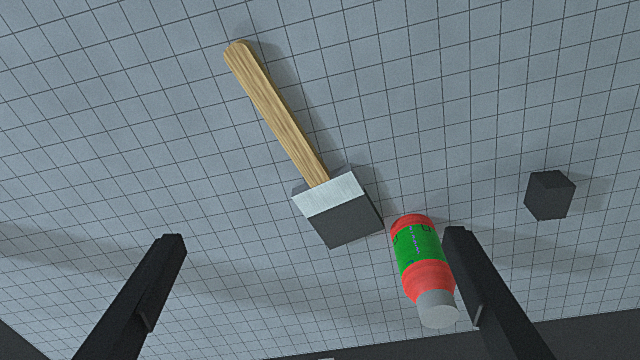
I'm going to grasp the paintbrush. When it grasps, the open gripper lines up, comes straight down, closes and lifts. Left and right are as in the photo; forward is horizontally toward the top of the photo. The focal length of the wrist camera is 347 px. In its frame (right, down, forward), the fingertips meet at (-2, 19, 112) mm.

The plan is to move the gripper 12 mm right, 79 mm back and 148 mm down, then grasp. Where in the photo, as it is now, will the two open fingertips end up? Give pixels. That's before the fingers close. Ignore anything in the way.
(280, 185) and (383, 182)

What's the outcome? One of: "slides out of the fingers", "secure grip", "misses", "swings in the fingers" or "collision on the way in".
misses
